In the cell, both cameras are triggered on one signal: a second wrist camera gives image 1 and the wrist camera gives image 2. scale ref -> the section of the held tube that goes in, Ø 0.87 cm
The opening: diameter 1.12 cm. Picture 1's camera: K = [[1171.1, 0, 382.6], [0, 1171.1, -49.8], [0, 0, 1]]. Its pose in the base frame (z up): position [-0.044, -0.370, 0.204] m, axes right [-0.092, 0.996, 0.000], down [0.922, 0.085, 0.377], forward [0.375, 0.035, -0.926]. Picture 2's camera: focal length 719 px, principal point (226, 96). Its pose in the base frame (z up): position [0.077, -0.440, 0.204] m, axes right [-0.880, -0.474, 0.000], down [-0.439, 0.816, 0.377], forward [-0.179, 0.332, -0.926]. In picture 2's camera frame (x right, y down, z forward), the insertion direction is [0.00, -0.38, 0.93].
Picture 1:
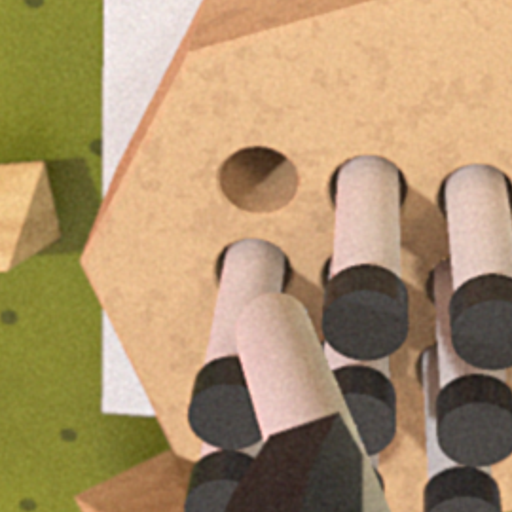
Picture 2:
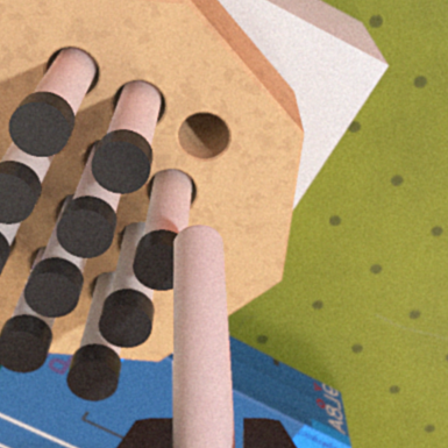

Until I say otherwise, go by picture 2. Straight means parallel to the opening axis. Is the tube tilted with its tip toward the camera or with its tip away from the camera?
It's tilted 18° with its tip toward the camera.

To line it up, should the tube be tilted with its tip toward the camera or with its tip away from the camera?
Tilt it 18° with its tip away from the camera.

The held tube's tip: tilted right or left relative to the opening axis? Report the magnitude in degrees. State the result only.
4° left

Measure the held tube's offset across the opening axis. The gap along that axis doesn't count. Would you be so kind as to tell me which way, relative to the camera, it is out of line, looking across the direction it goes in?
Away from the camera

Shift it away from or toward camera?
Toward
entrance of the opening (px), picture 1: (258, 182)
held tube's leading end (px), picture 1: (270, 323)
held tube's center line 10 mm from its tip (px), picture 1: (287, 370)
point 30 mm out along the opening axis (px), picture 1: (233, 325)
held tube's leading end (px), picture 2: (198, 239)
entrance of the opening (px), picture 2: (203, 136)
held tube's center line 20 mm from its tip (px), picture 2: (201, 340)
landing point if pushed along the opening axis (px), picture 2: (203, 157)
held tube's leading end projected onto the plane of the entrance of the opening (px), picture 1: (290, 170)

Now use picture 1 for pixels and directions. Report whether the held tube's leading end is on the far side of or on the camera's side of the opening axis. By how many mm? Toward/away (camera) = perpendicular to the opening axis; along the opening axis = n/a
3 mm to the camera's side

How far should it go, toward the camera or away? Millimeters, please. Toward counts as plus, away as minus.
-3 mm

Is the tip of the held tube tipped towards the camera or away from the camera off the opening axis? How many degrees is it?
13° away

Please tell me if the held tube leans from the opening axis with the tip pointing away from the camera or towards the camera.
away
